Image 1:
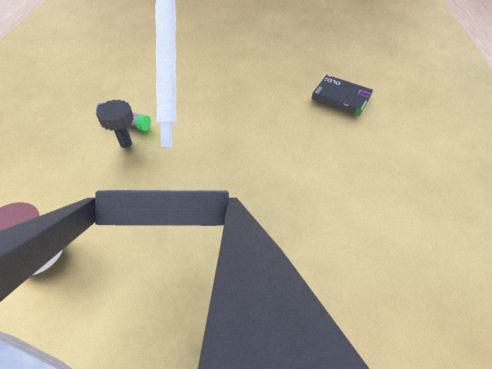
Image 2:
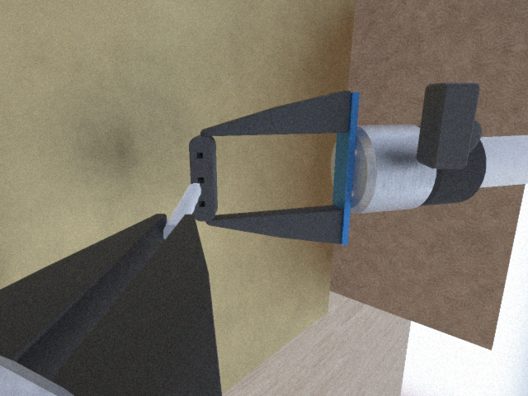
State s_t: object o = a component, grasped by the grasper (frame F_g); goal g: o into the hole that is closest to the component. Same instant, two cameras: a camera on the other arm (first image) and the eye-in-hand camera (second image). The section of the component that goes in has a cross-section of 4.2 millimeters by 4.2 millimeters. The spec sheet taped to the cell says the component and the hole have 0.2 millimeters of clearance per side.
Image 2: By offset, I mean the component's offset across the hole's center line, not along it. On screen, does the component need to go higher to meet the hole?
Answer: No
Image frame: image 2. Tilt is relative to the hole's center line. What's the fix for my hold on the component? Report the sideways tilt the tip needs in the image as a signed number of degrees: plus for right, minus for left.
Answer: 4°
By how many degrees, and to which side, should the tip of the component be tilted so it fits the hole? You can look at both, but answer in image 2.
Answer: 4° to the right
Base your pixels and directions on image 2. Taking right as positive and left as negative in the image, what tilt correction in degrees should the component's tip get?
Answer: 4°
